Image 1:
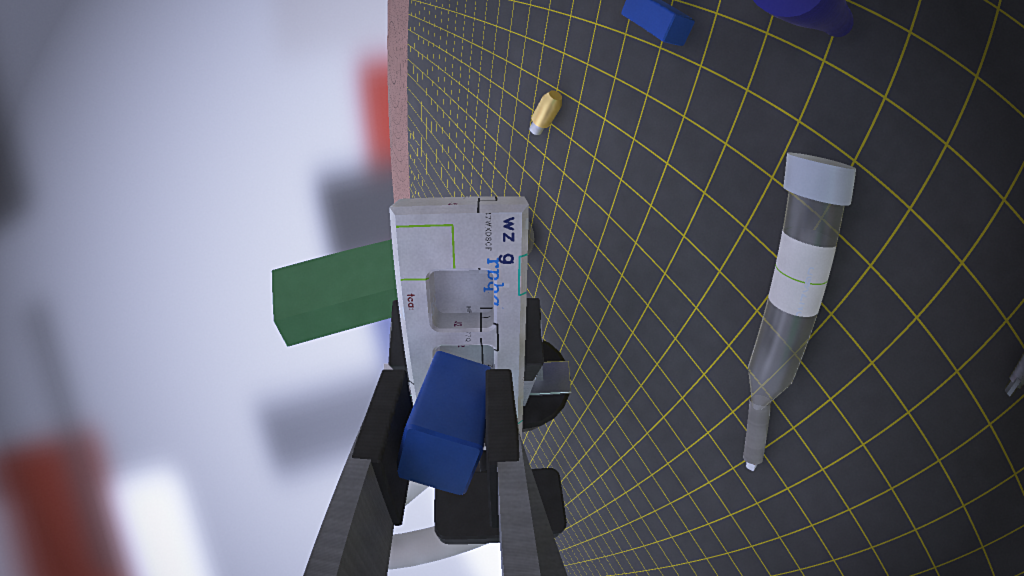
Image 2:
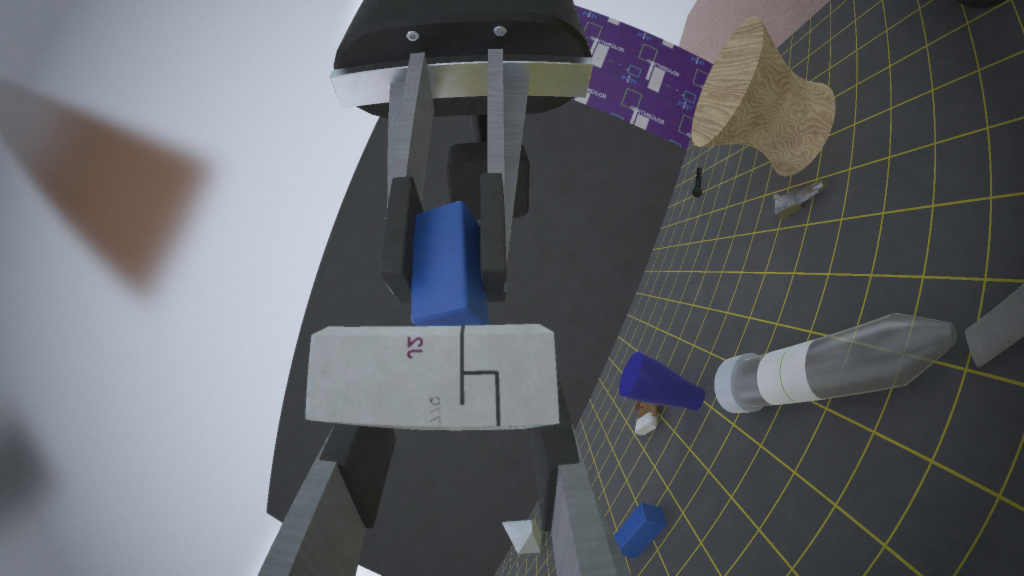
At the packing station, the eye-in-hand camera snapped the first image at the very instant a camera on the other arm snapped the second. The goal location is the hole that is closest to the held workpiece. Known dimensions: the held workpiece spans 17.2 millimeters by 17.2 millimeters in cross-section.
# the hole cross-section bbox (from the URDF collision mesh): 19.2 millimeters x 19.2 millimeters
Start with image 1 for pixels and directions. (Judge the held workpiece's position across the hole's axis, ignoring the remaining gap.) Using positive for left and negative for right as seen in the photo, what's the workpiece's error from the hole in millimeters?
+2.4 mm
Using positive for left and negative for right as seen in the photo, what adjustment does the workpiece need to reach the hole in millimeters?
-2.4 mm
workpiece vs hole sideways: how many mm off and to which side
2.4 mm, left
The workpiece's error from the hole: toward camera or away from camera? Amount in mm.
Toward camera, 4.4 mm.
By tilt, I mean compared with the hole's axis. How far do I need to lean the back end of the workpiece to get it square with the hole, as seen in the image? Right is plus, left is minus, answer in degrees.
5°
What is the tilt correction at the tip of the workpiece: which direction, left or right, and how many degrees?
Left, 5°
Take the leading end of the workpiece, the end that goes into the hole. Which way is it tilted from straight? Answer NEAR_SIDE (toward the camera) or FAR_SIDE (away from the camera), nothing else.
FAR_SIDE
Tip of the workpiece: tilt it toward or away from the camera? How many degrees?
Toward, 6°
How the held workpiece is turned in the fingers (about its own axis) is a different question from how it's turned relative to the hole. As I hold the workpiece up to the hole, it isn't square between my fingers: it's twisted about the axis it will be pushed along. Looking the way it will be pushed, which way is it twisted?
Clockwise
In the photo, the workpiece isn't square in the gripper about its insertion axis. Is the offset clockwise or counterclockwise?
Clockwise
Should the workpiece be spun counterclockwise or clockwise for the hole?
Counterclockwise
